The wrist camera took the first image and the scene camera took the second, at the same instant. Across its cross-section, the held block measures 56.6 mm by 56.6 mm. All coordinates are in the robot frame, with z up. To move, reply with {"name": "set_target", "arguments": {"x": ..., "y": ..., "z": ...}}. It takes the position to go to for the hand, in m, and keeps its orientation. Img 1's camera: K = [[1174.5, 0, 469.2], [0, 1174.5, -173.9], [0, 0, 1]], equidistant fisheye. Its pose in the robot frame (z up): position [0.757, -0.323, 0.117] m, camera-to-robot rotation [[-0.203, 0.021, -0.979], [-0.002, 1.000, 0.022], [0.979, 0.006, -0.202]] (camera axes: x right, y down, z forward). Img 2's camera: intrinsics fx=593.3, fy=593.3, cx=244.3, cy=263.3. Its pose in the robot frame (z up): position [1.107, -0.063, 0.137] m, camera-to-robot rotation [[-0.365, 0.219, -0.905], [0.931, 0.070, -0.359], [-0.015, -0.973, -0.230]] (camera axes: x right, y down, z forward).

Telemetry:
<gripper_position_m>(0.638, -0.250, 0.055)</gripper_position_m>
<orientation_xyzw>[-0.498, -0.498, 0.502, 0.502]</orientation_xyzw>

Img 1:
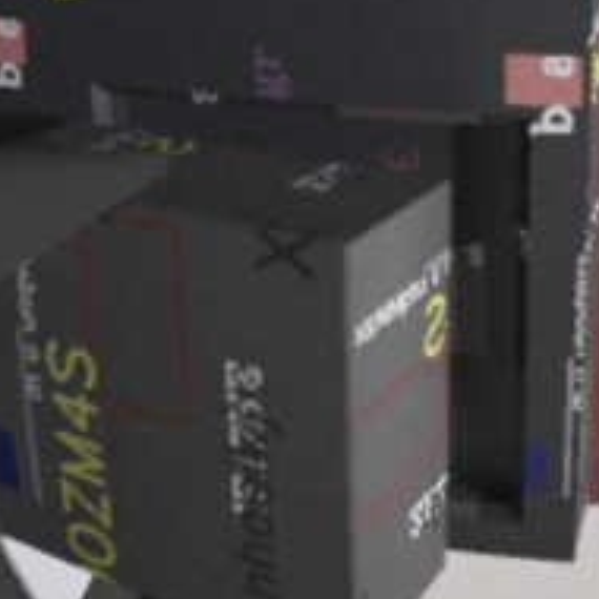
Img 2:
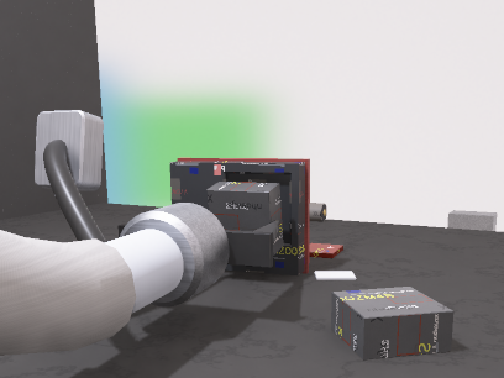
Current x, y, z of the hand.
(0.638, -0.250, 0.055)
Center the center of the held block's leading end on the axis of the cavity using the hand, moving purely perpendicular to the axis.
{"name": "set_target", "arguments": {"x": 0.638, "y": -0.250, "z": 0.058}}
